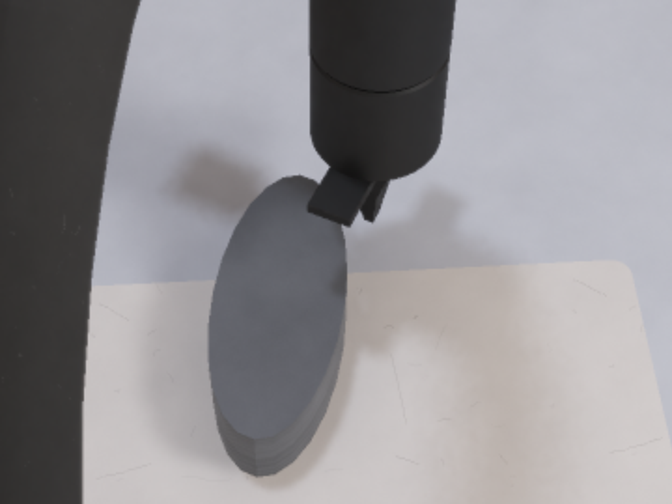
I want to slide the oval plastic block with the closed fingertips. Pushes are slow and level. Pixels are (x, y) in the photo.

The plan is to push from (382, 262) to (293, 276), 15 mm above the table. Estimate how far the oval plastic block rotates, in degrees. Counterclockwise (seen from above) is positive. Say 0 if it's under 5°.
19
